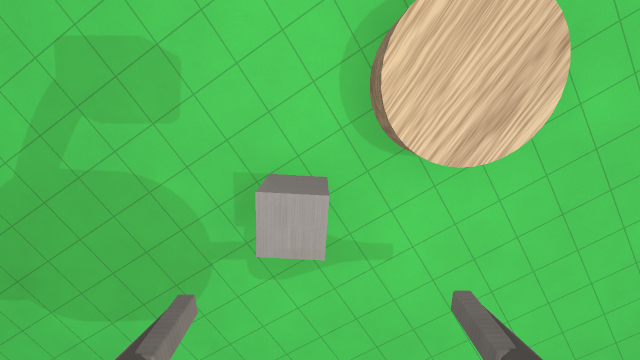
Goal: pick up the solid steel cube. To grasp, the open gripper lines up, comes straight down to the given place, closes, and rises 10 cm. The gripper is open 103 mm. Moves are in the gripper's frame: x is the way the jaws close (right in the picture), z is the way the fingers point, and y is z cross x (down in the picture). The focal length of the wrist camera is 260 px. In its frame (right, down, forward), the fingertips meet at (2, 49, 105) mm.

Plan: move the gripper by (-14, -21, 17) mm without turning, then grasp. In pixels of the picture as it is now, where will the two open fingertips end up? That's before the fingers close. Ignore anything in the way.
(177, 235) and (406, 232)

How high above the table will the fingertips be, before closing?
19 mm

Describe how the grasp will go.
It's held firmly, and lifts cleanly.
